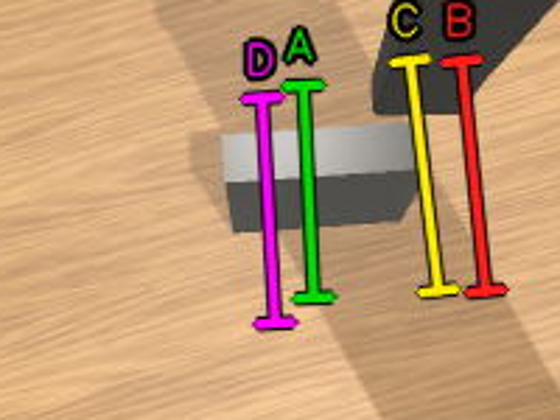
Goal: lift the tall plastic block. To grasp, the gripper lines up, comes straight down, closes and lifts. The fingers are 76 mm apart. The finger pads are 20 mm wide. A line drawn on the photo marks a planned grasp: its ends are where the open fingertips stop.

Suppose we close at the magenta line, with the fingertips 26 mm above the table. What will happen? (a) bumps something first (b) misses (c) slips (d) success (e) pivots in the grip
d
